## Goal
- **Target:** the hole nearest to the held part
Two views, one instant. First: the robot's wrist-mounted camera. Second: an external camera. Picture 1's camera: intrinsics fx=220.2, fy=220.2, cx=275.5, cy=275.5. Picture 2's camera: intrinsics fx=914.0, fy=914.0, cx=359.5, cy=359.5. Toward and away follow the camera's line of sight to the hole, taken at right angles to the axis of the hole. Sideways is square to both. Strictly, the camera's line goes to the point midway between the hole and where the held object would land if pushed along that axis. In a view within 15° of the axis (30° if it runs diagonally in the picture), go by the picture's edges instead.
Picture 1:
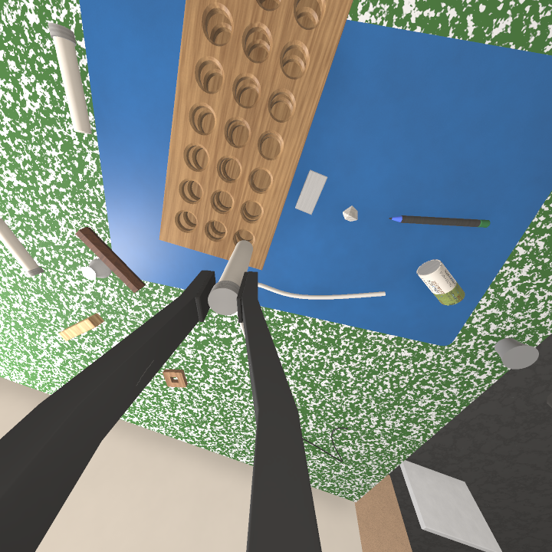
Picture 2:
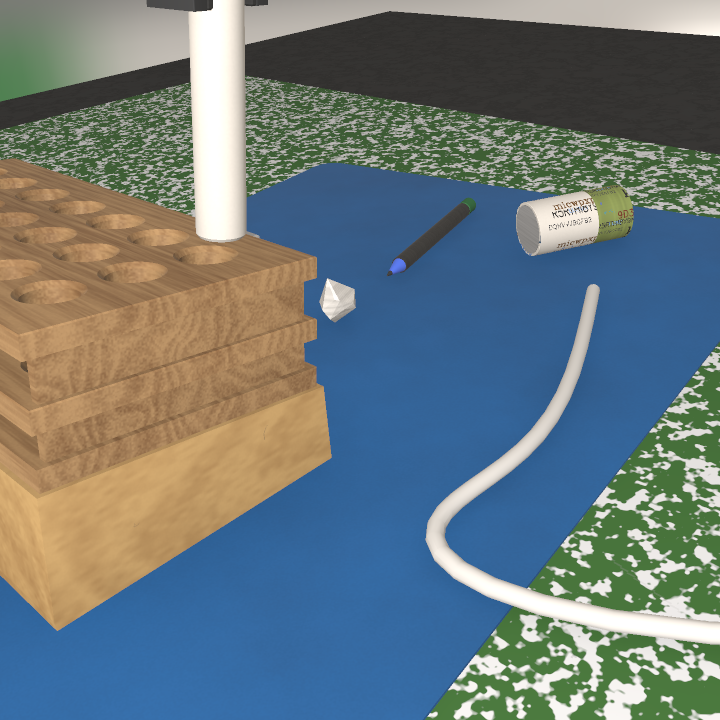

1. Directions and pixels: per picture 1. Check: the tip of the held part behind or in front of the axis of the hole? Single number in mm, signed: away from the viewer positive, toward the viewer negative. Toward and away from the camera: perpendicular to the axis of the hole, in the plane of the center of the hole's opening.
4.7
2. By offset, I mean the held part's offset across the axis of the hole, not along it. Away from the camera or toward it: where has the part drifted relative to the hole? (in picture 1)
Away from it
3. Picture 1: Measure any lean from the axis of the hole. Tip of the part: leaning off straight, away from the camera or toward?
Toward
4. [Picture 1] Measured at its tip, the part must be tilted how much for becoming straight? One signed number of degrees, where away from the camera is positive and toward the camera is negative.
+2.7°
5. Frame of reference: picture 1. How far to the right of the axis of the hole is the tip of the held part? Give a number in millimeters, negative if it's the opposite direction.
2.8
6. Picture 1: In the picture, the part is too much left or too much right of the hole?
Too much right
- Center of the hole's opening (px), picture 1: [244, 239]
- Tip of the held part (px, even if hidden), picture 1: [244, 248]
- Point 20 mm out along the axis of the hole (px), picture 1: [241, 246]
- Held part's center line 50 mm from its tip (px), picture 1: [234, 274]
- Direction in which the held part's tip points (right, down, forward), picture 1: [0.01, -0.47, 0.88]
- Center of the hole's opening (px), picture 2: [205, 254]
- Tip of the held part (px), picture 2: [221, 235]
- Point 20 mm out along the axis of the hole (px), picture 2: [202, 189]
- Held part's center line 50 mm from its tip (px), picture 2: [217, 60]
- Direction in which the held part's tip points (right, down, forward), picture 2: [-0.04, 0.90, 0.43]
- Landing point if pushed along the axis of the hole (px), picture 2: [222, 256]
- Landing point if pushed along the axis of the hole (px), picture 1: [245, 245]
